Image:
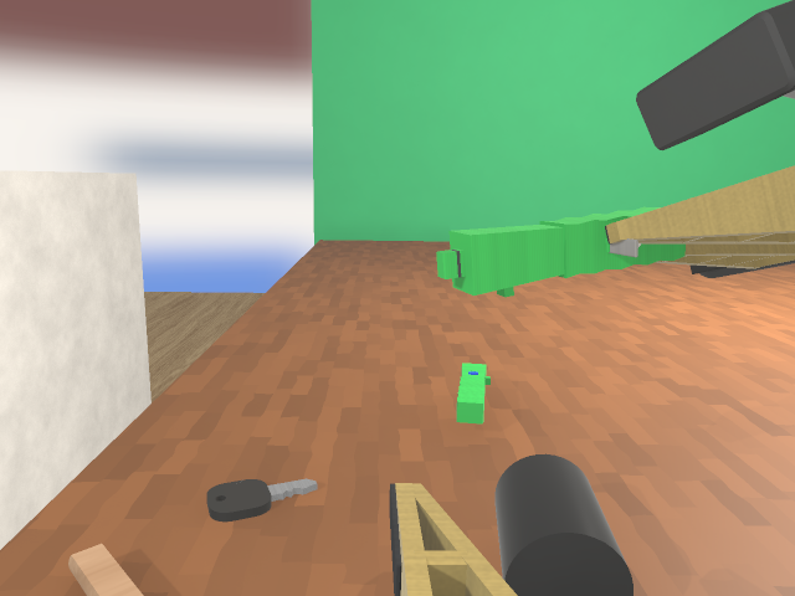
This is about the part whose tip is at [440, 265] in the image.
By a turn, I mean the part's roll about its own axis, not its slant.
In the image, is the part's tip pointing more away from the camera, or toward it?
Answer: Toward
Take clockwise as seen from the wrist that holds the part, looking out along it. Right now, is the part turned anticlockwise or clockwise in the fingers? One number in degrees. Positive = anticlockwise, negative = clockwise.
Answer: 18
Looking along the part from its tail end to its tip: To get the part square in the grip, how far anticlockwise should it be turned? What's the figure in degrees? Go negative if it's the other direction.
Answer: -18
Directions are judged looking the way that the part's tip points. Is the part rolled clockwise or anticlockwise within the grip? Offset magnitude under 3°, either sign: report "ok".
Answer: Anticlockwise
